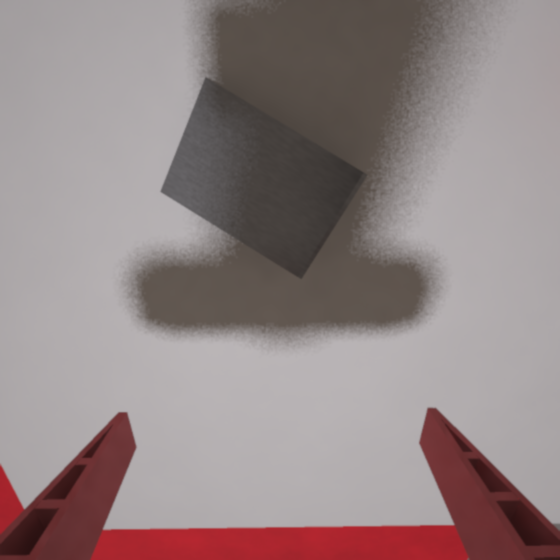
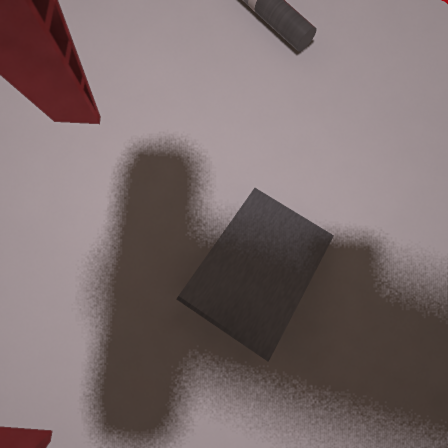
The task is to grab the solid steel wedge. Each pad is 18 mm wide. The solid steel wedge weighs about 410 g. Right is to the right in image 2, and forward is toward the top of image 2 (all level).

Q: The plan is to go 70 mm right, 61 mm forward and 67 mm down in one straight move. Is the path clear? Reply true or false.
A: false
